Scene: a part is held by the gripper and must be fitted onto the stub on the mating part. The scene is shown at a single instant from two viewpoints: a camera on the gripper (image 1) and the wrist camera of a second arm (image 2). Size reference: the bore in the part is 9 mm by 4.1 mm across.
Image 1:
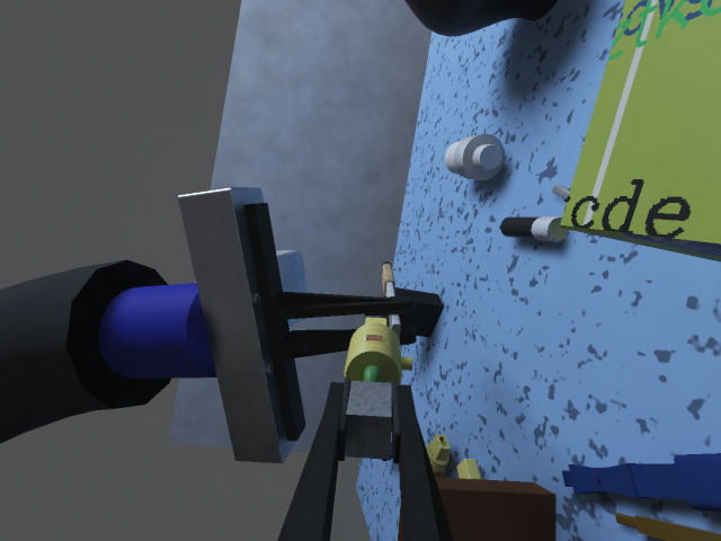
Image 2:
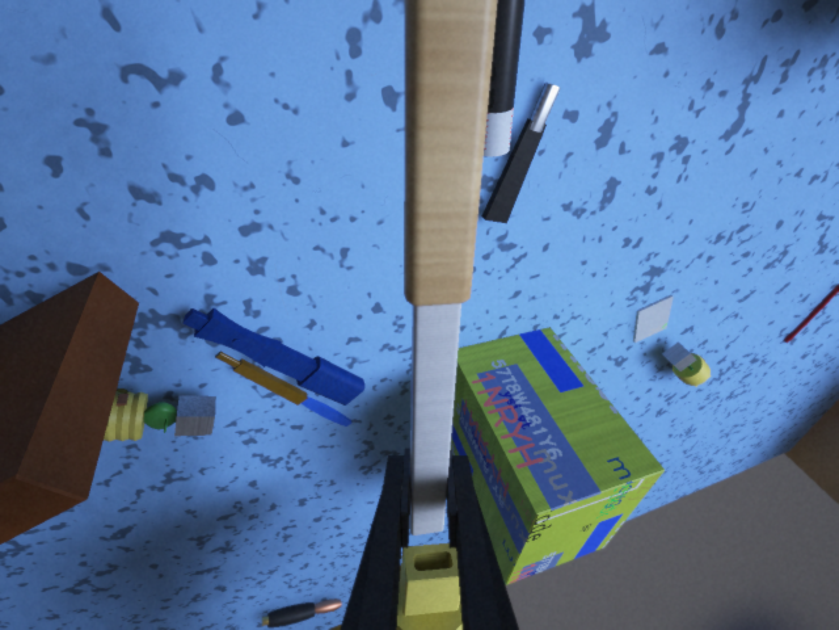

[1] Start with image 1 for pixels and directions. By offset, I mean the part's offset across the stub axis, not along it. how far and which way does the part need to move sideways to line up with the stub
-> 8.1 mm right

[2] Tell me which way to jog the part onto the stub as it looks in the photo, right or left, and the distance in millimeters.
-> Right, 8.1 millimeters

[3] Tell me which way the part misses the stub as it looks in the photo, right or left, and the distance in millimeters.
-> Left, 8.1 millimeters

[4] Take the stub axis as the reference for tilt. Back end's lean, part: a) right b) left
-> b

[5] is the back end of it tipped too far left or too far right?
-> left

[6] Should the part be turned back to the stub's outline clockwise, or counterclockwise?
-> clockwise

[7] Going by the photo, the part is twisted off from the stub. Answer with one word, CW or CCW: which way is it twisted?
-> CCW

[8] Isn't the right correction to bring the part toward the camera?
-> No

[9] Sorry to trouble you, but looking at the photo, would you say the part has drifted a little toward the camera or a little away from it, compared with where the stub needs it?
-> toward

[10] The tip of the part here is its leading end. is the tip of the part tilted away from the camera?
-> no

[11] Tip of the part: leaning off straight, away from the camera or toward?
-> Toward

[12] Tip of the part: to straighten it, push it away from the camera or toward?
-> Away
